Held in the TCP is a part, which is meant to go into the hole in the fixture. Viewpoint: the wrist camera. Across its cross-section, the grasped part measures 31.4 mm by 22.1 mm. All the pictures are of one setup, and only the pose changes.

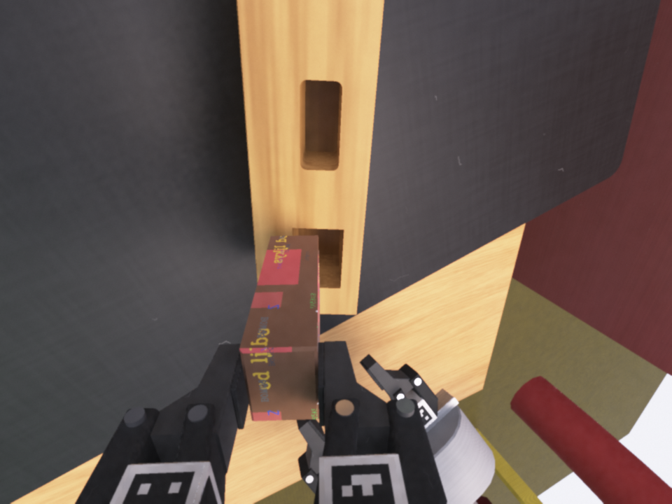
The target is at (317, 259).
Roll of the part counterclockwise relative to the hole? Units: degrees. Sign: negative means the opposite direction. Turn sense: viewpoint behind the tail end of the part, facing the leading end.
+2

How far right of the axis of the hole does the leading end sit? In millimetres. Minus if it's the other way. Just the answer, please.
-10.1

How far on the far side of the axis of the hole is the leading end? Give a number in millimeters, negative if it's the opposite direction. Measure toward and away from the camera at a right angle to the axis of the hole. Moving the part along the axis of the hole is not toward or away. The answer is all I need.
+1.7

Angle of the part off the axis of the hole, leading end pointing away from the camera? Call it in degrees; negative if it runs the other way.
0

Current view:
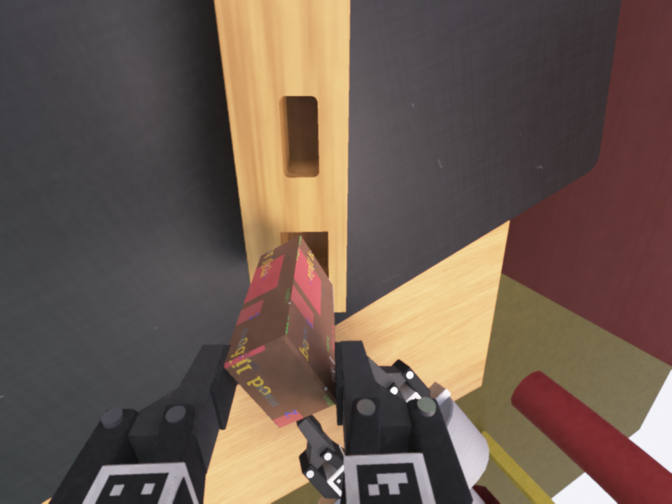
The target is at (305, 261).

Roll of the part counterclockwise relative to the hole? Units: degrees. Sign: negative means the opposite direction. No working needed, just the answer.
+29

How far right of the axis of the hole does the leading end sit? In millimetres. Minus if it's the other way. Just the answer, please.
-3.6

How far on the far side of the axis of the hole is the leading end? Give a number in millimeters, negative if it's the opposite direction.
-2.1

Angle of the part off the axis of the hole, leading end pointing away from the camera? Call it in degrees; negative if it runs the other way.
+1

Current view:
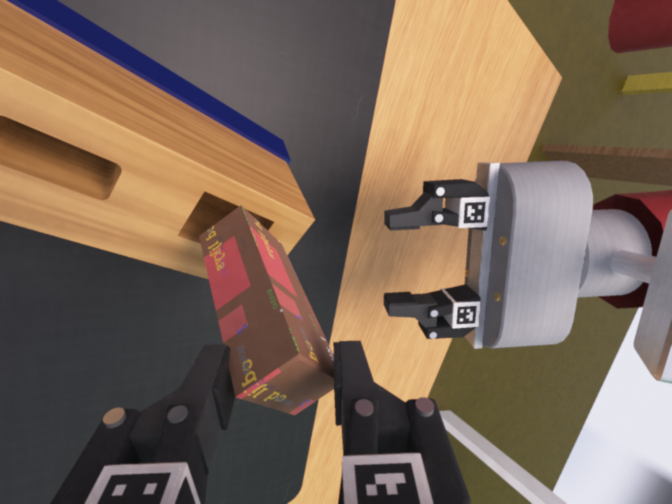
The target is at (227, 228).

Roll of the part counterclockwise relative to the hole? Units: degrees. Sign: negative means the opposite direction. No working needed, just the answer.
-22

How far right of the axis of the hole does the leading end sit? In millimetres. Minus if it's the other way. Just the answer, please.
+5.5

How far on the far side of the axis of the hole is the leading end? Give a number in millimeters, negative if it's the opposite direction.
+4.7

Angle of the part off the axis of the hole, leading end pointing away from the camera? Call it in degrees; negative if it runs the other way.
-3

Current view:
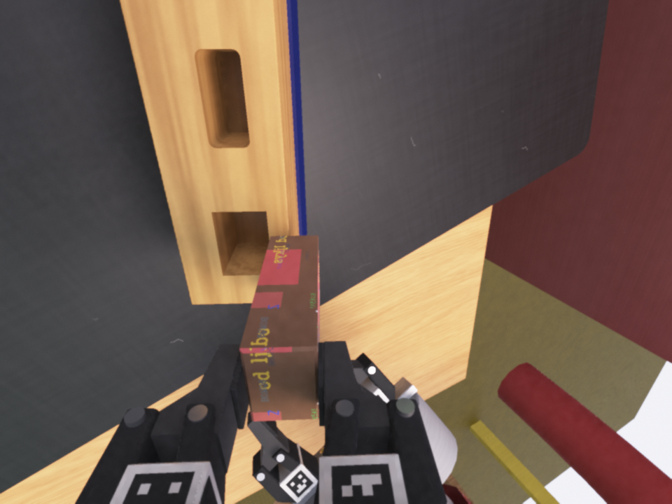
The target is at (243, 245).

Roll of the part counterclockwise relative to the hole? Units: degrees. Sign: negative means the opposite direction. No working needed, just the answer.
0

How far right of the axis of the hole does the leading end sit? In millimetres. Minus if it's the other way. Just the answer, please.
+26.4

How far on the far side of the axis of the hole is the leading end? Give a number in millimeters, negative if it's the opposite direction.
+3.1

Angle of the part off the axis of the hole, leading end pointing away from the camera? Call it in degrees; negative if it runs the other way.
0

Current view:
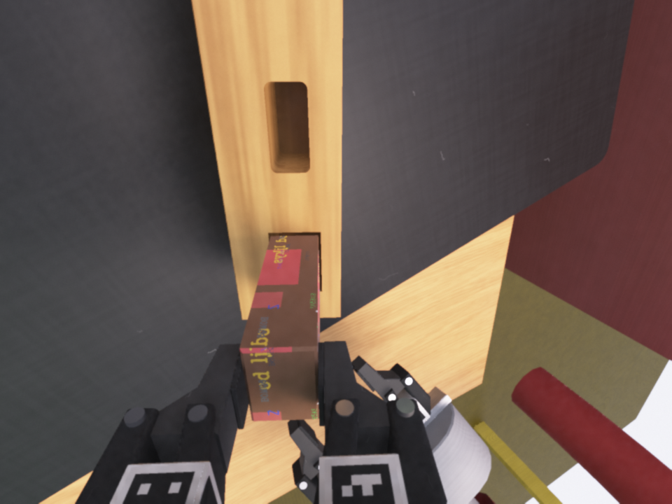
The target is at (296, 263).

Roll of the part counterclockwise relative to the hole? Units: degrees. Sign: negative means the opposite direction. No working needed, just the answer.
0

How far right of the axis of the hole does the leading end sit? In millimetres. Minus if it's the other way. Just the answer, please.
0.0

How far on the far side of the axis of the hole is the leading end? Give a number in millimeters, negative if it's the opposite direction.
0.0

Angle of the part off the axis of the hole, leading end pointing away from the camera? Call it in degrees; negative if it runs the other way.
0

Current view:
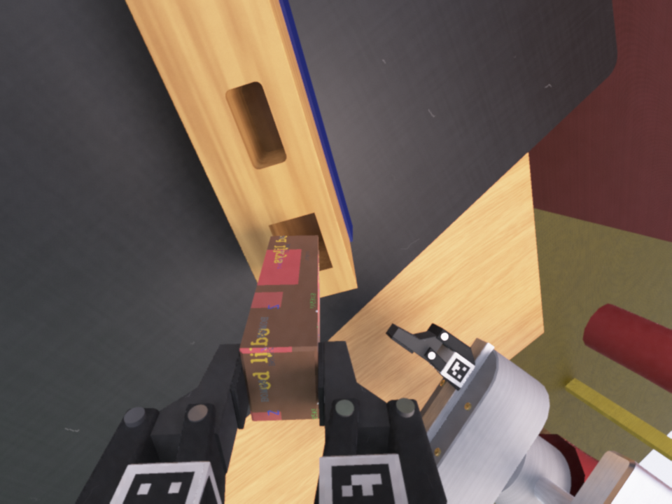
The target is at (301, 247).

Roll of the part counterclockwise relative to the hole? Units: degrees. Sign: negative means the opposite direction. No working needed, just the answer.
-16

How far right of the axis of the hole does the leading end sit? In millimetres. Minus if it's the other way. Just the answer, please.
-1.9

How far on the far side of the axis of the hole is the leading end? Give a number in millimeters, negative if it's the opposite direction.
+1.0

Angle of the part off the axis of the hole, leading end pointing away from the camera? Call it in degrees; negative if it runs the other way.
0

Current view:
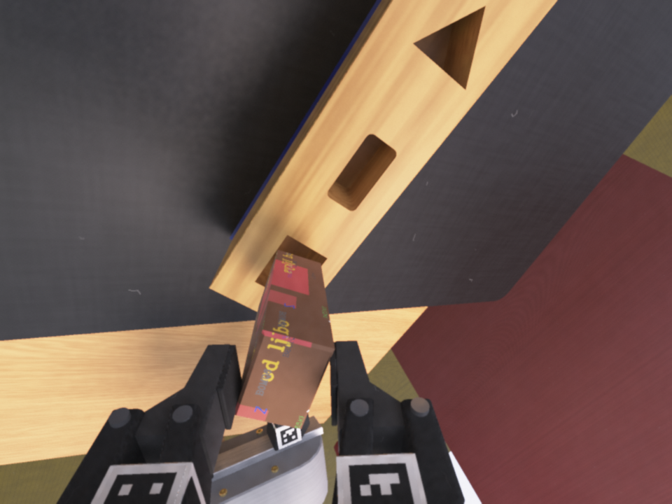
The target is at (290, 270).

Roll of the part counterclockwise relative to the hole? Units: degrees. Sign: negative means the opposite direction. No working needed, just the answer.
+14

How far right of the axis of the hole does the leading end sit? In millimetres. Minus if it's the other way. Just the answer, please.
+0.4

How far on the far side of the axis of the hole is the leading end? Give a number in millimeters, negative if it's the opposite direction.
+0.2

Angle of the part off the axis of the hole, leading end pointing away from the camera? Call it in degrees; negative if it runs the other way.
+10

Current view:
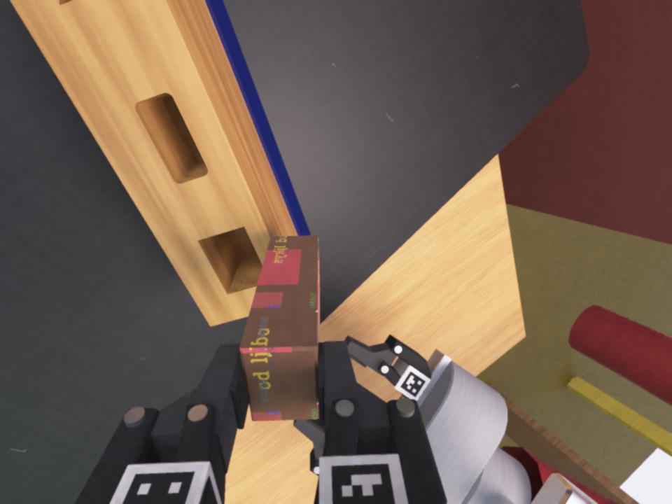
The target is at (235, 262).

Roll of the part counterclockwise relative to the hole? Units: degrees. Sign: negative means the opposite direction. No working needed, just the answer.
-17

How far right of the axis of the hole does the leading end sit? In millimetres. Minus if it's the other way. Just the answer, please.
+29.2

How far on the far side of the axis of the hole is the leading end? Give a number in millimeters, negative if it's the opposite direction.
-12.1

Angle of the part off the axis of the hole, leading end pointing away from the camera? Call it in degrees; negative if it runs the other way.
0
